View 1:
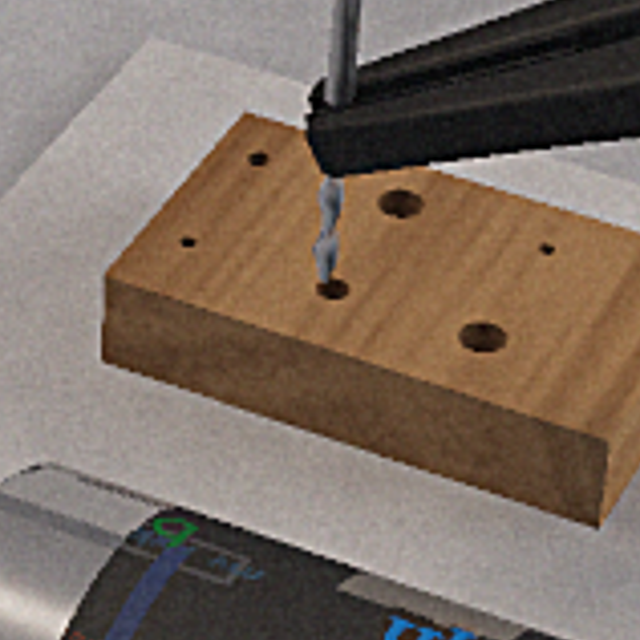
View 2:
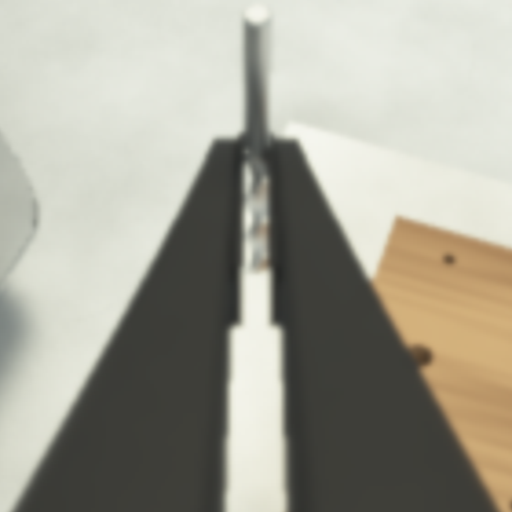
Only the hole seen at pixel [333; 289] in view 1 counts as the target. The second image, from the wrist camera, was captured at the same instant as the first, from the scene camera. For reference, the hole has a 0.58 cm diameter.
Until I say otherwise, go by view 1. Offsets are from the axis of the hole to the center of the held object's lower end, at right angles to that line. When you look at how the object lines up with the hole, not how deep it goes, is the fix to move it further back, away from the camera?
Yes
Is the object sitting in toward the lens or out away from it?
in
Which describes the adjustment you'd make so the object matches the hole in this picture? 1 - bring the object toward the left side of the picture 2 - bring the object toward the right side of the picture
2
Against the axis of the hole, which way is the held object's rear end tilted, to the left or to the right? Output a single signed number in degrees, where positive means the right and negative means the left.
1
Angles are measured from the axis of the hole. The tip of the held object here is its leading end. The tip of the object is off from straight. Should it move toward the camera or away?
toward
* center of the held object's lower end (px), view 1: (323, 273)
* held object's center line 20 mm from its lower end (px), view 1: (333, 168)
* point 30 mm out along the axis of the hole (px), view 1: (342, 138)
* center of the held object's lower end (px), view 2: (257, 269)
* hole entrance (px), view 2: (419, 355)
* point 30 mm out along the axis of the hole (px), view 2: (445, 268)
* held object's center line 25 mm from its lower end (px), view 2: (257, 178)
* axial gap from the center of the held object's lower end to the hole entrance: 29.1 mm
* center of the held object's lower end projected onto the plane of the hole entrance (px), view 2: (252, 355)
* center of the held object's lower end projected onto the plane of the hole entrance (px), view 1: (314, 421)
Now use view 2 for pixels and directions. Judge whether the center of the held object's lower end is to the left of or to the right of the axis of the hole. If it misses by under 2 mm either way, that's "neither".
left
